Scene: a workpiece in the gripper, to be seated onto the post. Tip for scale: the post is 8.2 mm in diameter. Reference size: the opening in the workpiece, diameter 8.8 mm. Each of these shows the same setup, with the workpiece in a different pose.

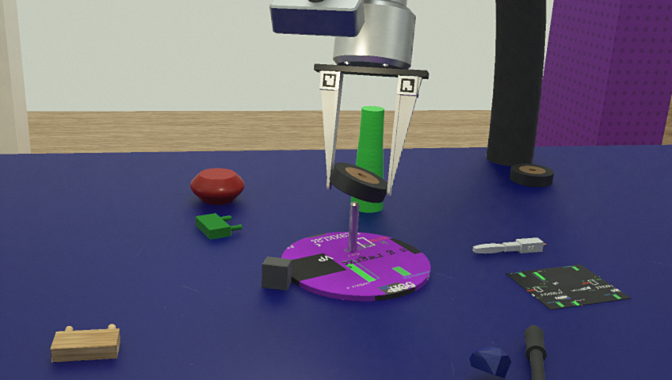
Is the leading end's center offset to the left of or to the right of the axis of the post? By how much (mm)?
Right, 0.4 mm

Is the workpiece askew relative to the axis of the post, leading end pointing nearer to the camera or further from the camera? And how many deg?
Nearer, 3°

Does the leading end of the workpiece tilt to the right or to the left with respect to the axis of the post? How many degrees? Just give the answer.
Left, 19°
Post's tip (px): (355, 202)

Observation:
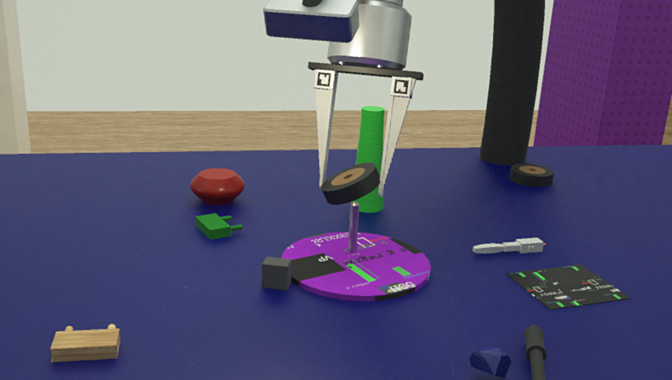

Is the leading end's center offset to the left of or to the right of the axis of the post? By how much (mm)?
Left, 1.3 mm

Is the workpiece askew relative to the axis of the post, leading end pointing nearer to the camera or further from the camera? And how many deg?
Further, 1°

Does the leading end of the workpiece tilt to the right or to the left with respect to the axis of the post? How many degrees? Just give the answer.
Right, 25°
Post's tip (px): (355, 202)

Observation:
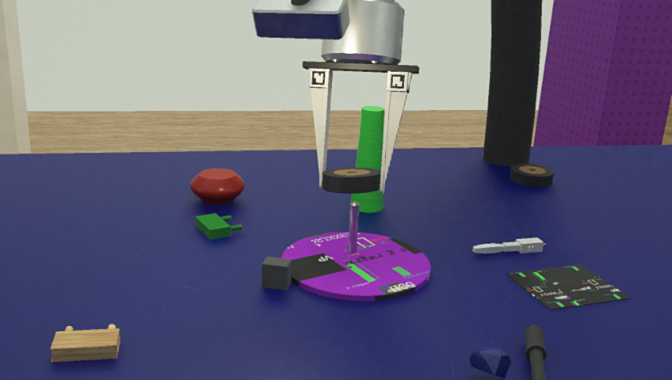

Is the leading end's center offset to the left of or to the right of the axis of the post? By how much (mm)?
Left, 3.3 mm

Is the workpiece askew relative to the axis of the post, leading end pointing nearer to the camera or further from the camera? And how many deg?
Nearer, 8°

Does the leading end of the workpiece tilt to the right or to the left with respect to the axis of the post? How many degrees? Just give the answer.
Right, 4°
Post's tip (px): (355, 202)

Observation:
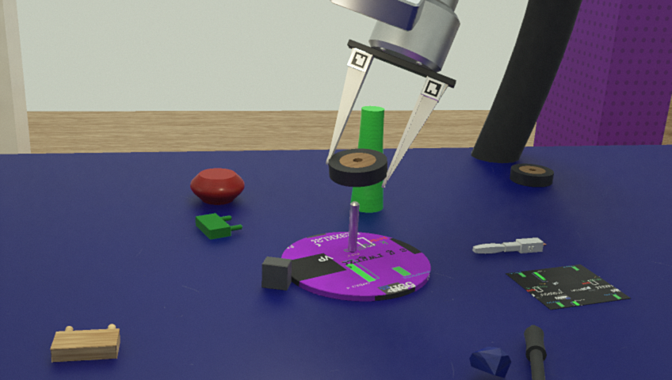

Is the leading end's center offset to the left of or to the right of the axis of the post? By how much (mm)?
Right, 1.5 mm

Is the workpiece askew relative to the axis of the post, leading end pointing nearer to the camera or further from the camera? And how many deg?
Further, 7°

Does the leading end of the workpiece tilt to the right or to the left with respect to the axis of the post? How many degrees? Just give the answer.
Right, 5°
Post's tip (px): (355, 202)

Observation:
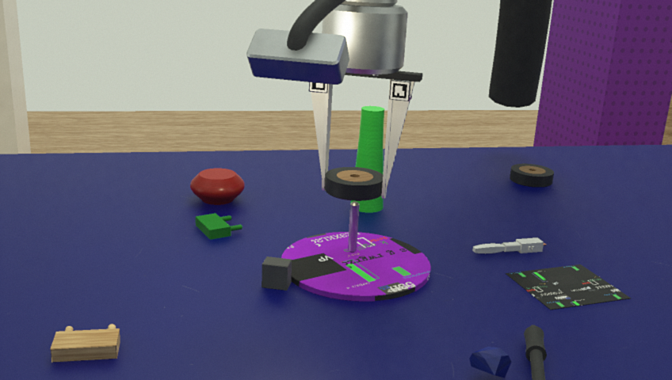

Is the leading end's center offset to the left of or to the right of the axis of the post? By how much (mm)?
Left, 1.4 mm

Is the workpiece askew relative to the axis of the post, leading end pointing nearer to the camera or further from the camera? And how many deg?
0°

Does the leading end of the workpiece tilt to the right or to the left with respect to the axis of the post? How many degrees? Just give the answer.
0°
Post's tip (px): (355, 202)

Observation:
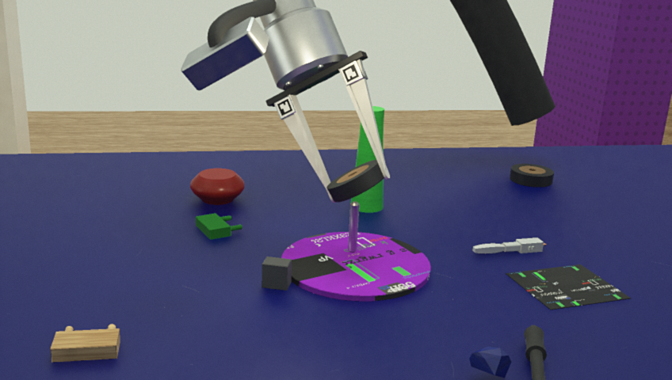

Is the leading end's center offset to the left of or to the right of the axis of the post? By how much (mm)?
Right, 3.8 mm

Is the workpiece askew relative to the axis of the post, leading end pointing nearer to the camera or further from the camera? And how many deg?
Nearer, 6°

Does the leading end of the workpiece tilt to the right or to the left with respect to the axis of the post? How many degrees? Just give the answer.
Right, 31°
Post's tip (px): (355, 202)

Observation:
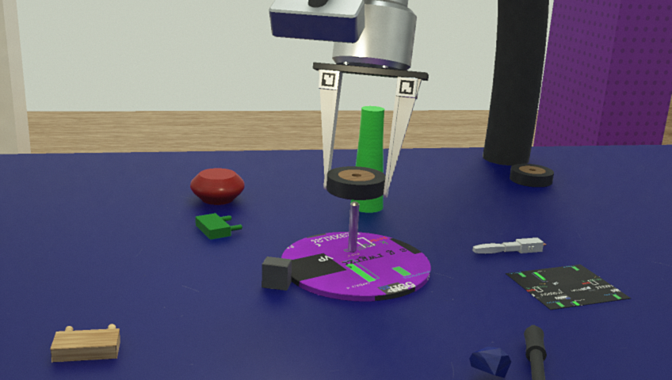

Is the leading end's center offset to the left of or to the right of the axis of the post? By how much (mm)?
0.0 mm

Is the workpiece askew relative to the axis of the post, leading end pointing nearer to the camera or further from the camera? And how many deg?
0°

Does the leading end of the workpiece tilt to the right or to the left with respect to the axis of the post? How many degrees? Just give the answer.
0°
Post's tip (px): (355, 202)

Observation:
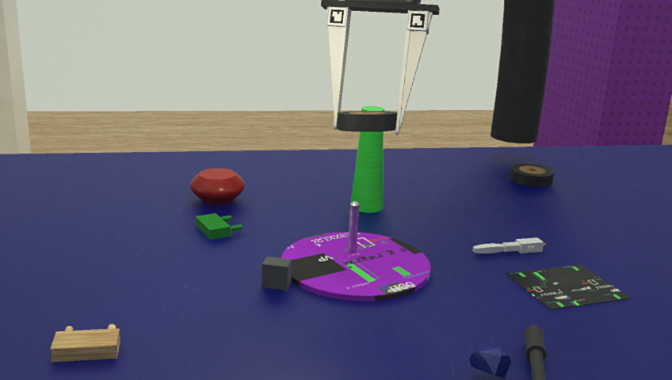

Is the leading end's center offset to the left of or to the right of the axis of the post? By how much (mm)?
Right, 7.1 mm

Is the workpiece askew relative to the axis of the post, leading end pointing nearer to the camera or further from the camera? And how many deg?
Nearer, 9°

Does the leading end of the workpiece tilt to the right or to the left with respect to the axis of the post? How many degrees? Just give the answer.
Right, 3°
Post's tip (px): (355, 202)
